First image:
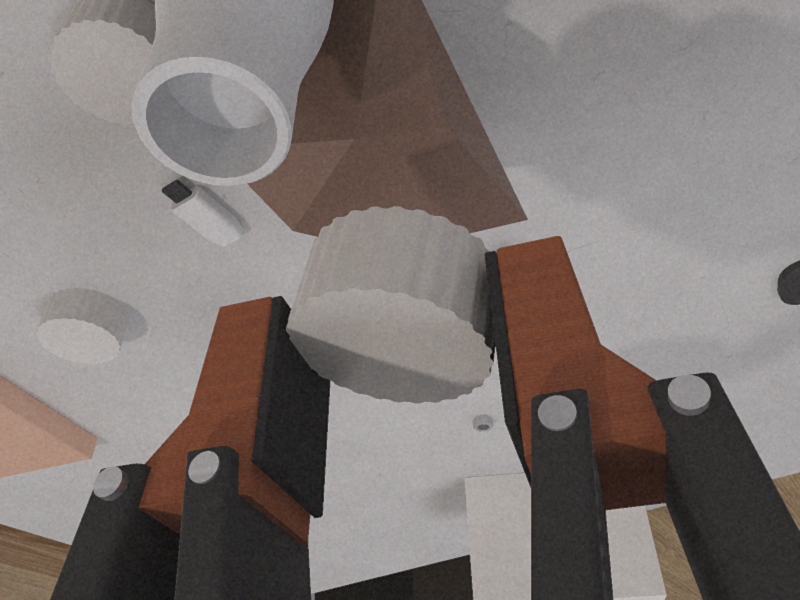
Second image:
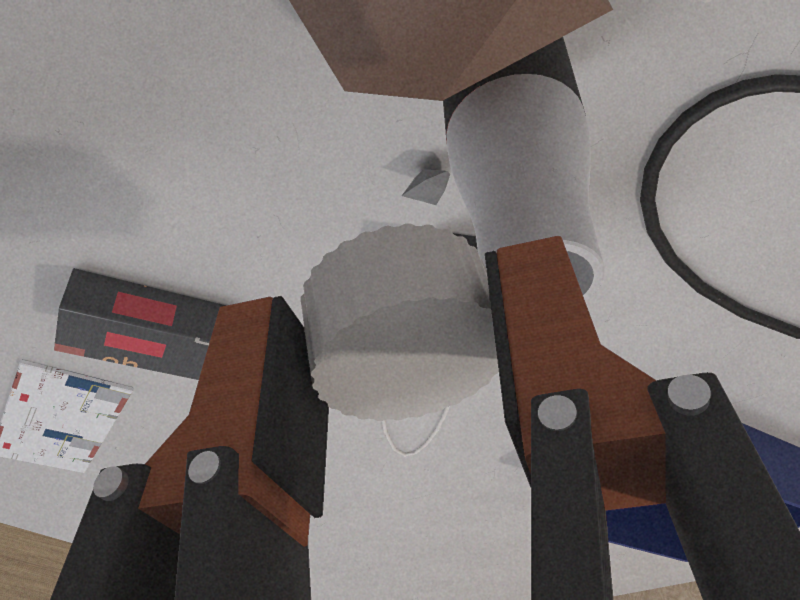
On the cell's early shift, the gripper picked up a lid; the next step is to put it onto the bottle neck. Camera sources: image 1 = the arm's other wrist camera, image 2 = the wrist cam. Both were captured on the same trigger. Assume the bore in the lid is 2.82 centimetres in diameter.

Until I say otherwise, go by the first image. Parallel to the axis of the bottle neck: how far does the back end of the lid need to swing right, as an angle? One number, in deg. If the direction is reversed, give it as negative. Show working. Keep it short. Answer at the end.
Leading end at (405, 274)
10 mm back along its center line: (395, 321)
If it were straight, that would be at (406, 320)
The difference has a component of 10.2 px left
At about 6.0 px/mm, that's 10.2 / 6.0 = 1.7 mm
Its back end leans asin(1.7 / 10) = 10° that way, so its leading end points right
Answer: +10
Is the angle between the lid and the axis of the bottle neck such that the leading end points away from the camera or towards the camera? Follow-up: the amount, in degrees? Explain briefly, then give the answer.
Leading end at (405, 274)
10 mm back along its center line: (395, 321)
If it were straight, that would be at (406, 320)
The difference has a component of 3.0 px away from the camera
At about 3.76 px/mm, that's 3.0 / 3.76 = 0.8 mm
Its back end leans asin(0.8 / 10) = 5° that way, so its leading end points towards the camera
Answer: 5 deg towards
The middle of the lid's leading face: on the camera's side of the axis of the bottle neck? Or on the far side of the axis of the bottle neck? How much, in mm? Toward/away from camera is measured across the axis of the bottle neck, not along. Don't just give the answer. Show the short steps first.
The first image: leading end at (405, 274), bottle neck at (212, 128)
The second image: leading end at (394, 293), bottle neck at (543, 282)
Let g be the gap along the axis, d the offset away from the first image's camera, and s the offset to the right in the first image
s ≈ 34.8 mm
In the first image it looks 14.0 mm out along the axis: 0.64 g + 0.75 d - 0.17 s = 14.0
In the second image it looks -2.9 mm out along the axis: 0.79 g - 0.55 d - 0.27 s = -2.9
Solving: g = 16.8 mm, d = 12.3 mm
Answer: 12.3 mm to the far side
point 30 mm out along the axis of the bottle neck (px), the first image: (178, 262)
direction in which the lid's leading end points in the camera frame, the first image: [0.17, -0.80, 0.58]
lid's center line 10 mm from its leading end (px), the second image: (405, 336)
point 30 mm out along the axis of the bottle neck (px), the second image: (565, 405)
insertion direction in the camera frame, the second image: [-0.02, -0.79, 0.61]
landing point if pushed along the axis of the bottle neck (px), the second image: (393, 225)
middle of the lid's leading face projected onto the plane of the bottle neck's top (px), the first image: (403, 206)
